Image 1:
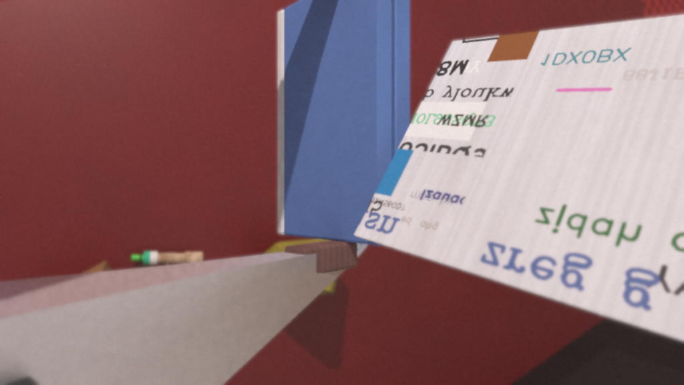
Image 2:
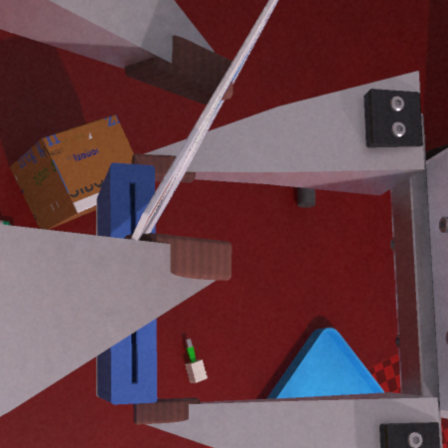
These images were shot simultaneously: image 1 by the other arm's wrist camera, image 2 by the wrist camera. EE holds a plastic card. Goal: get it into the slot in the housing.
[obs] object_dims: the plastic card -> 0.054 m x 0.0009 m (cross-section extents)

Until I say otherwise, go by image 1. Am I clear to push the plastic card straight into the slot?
Not yet. Tilt the plastic card's rear end 9° toward the top of the picture and 2° to the far side, pivoting on its leading end. Roll it 30° counterclockwise, as seen from its rear end. Shift the plastic card 6.5 mm toward the top of the picture and 1.5 mm to the far side. Then push it straight in.

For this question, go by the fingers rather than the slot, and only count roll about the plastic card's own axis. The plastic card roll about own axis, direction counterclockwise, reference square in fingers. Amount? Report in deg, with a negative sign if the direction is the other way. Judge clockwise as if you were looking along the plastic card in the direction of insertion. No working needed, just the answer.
-30
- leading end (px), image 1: (407, 132)
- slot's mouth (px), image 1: (394, 105)
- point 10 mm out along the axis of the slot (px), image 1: (429, 99)
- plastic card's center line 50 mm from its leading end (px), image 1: (674, 150)
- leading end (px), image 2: (135, 254)
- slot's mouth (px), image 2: (133, 281)
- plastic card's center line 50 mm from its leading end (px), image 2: (177, 174)
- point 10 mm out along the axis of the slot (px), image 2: (139, 276)
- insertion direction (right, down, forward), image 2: [-0.31, 0.11, 0.95]
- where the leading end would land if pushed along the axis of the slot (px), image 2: (133, 257)
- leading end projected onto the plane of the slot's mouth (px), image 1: (393, 133)
